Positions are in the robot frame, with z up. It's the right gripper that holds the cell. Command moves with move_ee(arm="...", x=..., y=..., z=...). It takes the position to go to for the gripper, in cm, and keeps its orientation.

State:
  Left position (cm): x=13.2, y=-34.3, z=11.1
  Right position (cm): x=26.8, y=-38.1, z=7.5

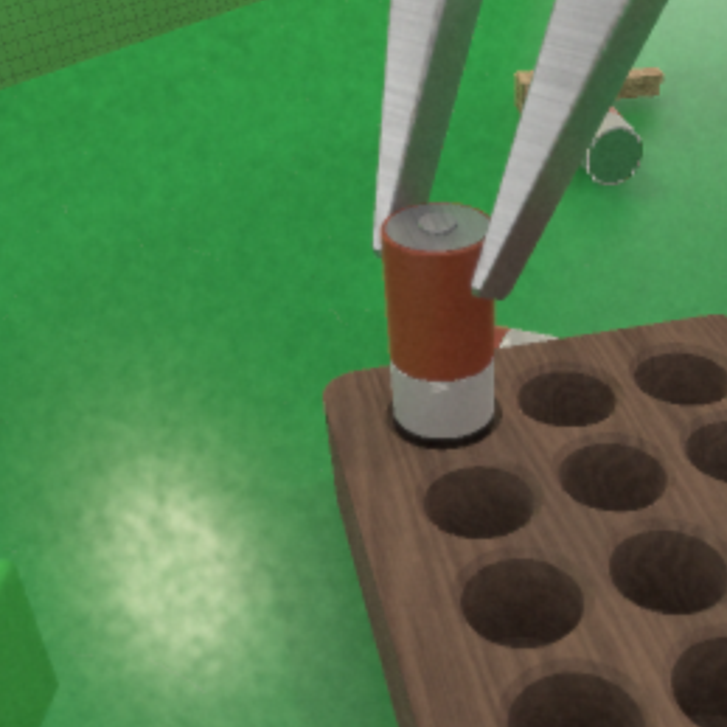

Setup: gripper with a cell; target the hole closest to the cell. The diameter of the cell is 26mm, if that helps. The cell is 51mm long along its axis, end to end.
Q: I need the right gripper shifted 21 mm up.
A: move_ee(arm="right", x=26.8, y=-38.1, z=9.6)
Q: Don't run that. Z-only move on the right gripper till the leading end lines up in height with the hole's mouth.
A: move_ee(arm="right", x=26.8, y=-38.1, z=7.4)
